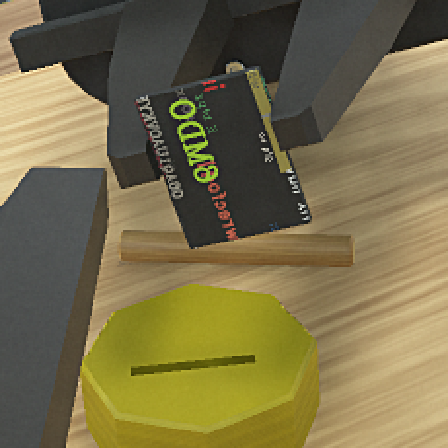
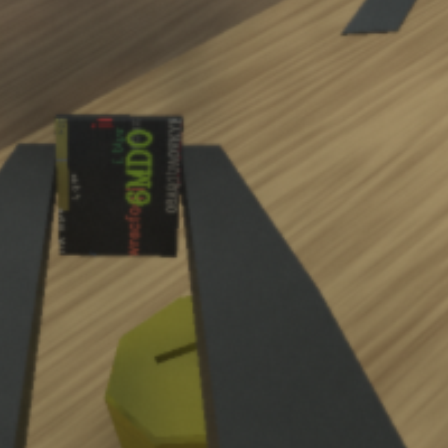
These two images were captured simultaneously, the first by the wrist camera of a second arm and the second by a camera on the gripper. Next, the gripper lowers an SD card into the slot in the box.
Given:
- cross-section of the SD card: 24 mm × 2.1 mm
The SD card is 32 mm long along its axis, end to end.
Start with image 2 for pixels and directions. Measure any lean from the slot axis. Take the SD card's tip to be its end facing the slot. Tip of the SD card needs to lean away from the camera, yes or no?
No
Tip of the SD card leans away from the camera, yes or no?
Yes
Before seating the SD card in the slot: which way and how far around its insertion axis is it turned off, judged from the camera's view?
clockwise 12.8°
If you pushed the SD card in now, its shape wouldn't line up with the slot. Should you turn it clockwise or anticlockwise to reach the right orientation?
Turn it anticlockwise.
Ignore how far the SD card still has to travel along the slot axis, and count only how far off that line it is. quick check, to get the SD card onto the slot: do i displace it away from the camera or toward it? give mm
away from the camera, 1.5 mm
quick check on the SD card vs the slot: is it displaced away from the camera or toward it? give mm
toward the camera, 1.5 mm
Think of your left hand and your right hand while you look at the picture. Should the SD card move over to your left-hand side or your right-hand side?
It should move over to the right-hand side.
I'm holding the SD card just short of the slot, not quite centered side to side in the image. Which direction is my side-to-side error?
Leftward.
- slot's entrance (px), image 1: x=193, y=365
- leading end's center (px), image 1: x=250, y=234
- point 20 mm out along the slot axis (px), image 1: x=185, y=280
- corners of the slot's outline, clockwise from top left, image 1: x=130, y=367, x=254, y=354, x=255, y=362, x=130, y=375
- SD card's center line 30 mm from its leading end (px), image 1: x=199, y=92
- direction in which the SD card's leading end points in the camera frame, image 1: [0.31, 0.90, 0.31]
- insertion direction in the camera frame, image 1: [0.06, 0.90, 0.44]
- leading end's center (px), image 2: x=118, y=253
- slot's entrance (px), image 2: x=208, y=341
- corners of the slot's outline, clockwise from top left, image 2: x=154, y=356, x=258, y=319, x=262, y=326, x=156, y=364
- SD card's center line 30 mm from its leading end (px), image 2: x=119, y=126
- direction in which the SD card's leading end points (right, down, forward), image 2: [0.01, 0.90, 0.44]
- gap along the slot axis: 0.0286 m
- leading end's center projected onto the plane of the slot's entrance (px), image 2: x=152, y=363
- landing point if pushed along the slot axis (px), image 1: x=258, y=356
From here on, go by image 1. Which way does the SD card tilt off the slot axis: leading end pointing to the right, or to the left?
right
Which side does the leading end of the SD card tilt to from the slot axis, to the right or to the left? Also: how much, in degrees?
right, 14.3°
